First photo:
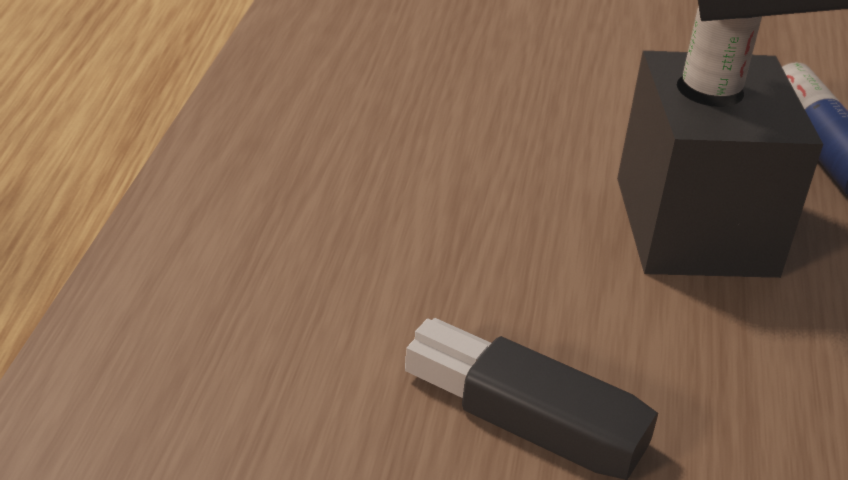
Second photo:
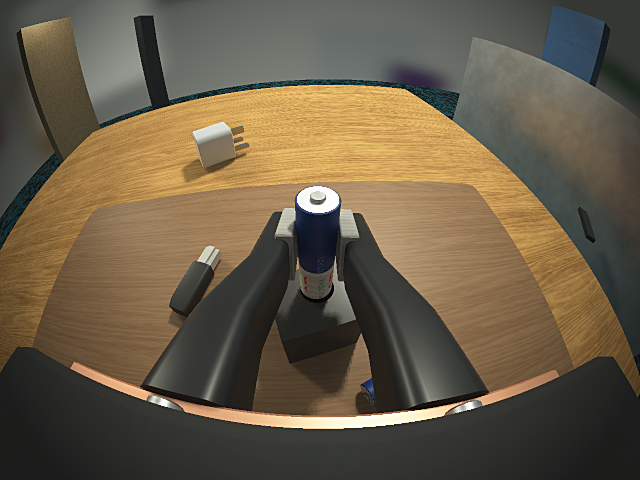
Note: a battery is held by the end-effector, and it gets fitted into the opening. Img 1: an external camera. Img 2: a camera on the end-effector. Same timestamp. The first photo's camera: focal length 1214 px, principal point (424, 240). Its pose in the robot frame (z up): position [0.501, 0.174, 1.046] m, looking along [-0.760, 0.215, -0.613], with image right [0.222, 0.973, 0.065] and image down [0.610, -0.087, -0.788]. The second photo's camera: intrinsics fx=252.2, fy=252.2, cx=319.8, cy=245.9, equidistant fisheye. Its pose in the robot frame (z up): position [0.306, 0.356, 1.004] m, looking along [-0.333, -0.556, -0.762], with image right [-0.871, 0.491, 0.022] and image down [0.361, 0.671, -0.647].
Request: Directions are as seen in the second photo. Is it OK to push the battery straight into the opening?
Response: Yes. It's lined up and straight, so guide it straight in.

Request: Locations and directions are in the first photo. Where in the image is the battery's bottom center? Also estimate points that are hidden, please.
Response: (712, 81)

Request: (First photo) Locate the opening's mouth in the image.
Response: (710, 89)

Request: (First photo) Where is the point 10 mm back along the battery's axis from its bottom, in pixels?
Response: (722, 43)

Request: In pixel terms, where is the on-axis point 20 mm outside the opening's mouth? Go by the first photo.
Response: (728, 12)

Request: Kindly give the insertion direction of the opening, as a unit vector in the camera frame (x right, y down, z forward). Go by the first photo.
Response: [-0.07, 0.79, 0.61]

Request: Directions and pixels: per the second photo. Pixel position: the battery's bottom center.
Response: (315, 285)

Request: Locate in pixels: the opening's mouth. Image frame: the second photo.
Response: (317, 287)

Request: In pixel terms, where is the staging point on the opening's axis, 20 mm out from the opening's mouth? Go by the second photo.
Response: (317, 262)

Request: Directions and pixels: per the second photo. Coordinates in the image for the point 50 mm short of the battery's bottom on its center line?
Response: (318, 198)

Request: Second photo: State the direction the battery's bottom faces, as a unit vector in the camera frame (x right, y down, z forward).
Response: [-0.03, 0.65, 0.76]

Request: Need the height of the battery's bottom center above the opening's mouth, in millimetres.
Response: 2 mm

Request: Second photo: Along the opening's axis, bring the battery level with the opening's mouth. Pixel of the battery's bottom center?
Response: (315, 288)

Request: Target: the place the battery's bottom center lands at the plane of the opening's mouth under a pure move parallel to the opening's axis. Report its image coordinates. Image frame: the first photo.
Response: (710, 90)
